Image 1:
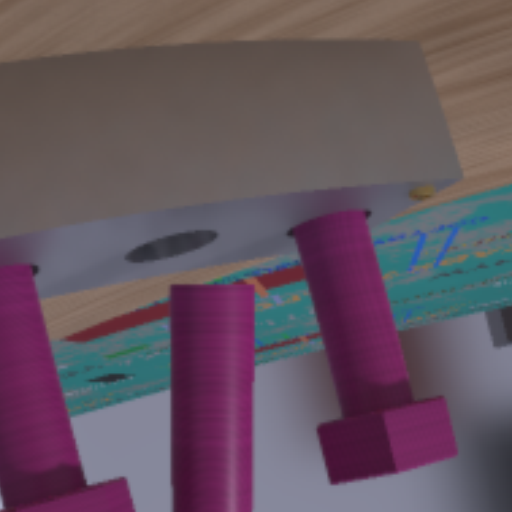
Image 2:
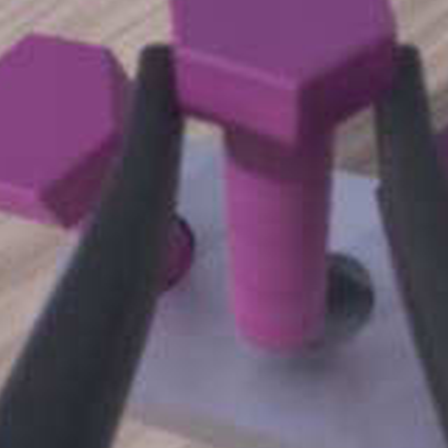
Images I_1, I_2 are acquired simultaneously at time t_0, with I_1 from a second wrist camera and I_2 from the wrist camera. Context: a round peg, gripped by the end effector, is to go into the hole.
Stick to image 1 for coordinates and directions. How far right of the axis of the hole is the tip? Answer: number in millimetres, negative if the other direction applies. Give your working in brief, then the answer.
Tip at (212, 285), hole at (171, 246)
Gap along the axis ≈ 9.1 mm
Pushed straight in, it lands at (198, 232)
Its miss has a component of 29.3 px right
Scale that way ≈ 6.07 px/mm
Offset = 29.3 / 6.07 = 4.8 mm
Final answer: 4.8

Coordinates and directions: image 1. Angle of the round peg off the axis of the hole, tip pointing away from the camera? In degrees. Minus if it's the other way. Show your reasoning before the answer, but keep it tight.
If it were straight, the round peg would be seen about 80° from end-on
It's seen about 89° from end-on
Its rear end leans 89 - 80 = 9° away from the camera, so its tip points towards the camera
Final answer: -9

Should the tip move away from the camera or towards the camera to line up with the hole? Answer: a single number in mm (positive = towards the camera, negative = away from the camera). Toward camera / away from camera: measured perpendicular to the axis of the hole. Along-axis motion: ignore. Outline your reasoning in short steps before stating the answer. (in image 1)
Image 1: tip at (212, 285), hole at (171, 246)
Image 2: tip at (278, 312), hole at (323, 299)
Let g be the gap along the axis, d the offset away from image 1's camera, and s the offset to the right in image 1
s ≈ 4.8 mm
In image 1 it looks 7.7 mm out along the axis: 0.97 g + 0.23 d = 7.7
In image 2 it looks 1.6 mm out along the axis: 0.43 g + 0.81 d + 0.39 s = 1.6
Solving: g = 9.2 mm, d = -5.2 mm
Final answer: -5.2

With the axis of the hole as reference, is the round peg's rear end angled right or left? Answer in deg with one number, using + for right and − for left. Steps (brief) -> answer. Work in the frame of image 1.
Tip at (212, 285)
30 mm back along its center line: (212, 466)
If it were straight, that would be at (258, 463)
The difference has a component of 46.2 px left
At about 6.11 px/mm, that's 46.2 / 6.11 = 7.6 mm
Its rear end leans asin(7.6 / 30) = 15° that way, so its tip points right
Final answer: -15
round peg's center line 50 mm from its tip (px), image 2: (278, 86)
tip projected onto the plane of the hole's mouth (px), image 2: (294, 334)
